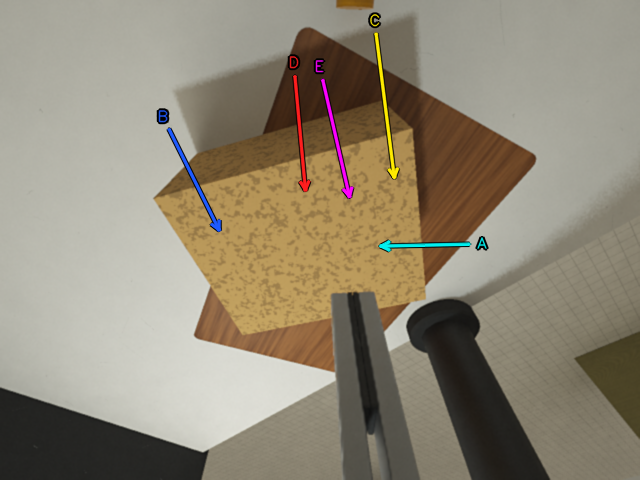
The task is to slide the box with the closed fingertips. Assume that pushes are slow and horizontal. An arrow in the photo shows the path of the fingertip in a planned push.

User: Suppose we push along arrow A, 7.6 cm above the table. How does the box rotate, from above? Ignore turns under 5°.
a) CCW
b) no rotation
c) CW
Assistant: b

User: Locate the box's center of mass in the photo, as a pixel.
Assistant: [308, 224]
